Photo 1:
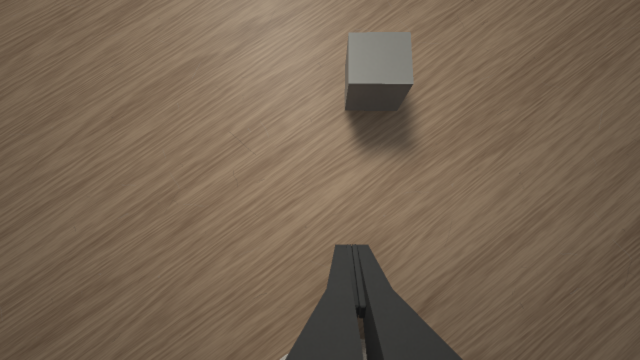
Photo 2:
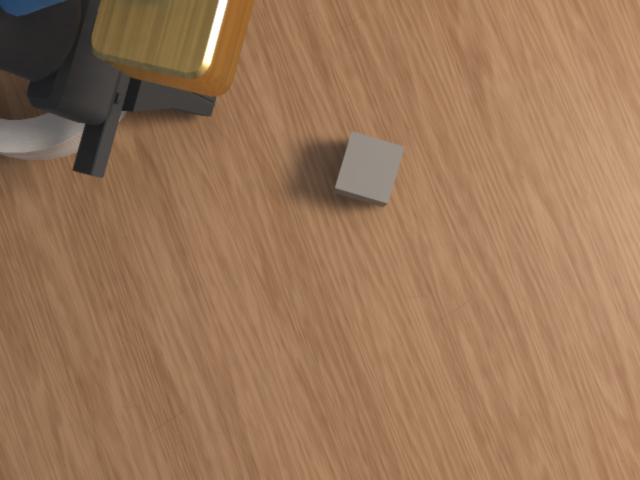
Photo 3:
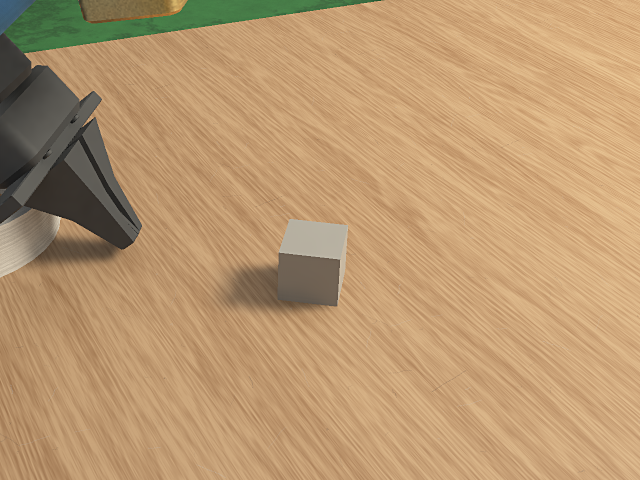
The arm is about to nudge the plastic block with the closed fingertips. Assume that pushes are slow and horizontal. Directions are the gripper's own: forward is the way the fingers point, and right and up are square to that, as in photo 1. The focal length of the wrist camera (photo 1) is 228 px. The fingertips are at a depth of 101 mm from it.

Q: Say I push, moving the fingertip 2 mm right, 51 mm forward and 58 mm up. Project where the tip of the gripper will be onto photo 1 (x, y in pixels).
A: (351, 89)

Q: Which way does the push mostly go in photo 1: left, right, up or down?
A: up

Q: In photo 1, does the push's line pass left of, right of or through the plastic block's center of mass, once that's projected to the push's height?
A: Left of it

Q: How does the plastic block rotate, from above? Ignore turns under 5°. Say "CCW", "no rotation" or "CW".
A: CW
